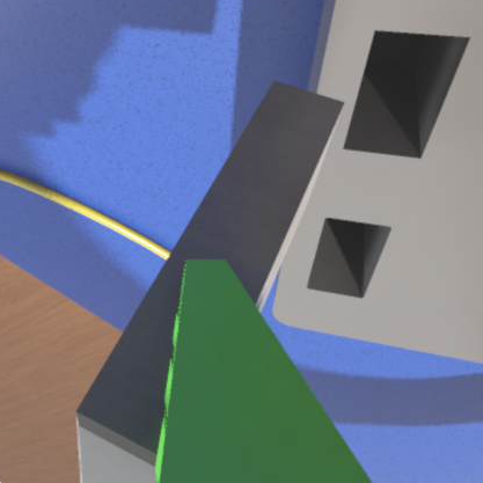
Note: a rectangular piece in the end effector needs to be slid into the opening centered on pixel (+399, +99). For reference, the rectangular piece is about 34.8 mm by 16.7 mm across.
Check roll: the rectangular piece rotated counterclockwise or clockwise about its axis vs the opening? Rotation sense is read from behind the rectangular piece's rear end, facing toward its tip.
clockwise
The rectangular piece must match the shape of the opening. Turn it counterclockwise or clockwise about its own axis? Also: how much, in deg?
counterclockwise, 5°
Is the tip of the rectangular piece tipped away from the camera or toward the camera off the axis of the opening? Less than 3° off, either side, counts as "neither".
away
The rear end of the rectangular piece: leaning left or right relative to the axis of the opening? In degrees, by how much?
left, 11°
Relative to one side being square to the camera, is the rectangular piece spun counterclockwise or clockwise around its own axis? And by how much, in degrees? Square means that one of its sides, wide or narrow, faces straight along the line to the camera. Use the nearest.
counterclockwise, 7°
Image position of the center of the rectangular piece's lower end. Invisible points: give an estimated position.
(292, 145)
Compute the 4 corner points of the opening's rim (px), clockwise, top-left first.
(374, 30), (470, 37), (421, 158), (342, 149)
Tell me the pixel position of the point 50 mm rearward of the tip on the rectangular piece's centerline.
(220, 288)
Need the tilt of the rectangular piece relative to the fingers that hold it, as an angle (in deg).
28°
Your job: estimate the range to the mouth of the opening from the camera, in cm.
17.4 cm
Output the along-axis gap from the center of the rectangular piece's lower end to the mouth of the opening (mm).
19.4 mm
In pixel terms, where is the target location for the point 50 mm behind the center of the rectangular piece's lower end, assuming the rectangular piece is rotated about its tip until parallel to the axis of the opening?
(269, 312)
